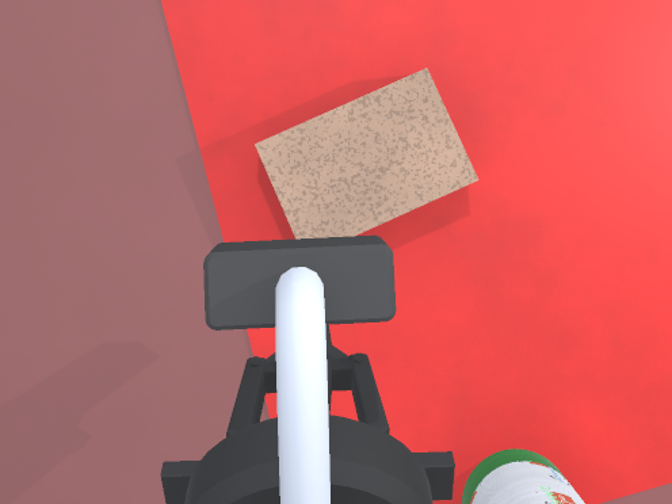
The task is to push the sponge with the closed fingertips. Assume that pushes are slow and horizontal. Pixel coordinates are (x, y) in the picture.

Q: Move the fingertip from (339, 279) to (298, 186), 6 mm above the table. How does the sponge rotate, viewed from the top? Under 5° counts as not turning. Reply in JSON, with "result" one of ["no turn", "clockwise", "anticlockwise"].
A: {"result": "clockwise"}
